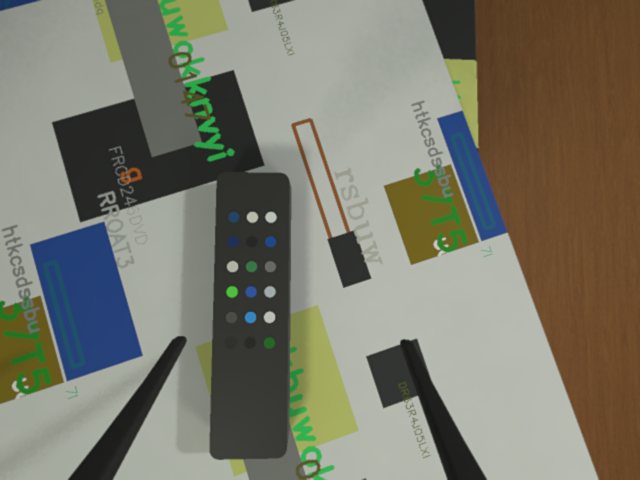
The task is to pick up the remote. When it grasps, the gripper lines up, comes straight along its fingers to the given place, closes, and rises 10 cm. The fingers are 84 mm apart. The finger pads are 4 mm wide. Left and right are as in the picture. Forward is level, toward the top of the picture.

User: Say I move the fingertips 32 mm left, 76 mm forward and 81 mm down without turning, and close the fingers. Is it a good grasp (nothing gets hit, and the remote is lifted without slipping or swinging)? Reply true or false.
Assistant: true

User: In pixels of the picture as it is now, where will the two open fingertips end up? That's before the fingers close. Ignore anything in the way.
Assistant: (196, 194) and (316, 198)
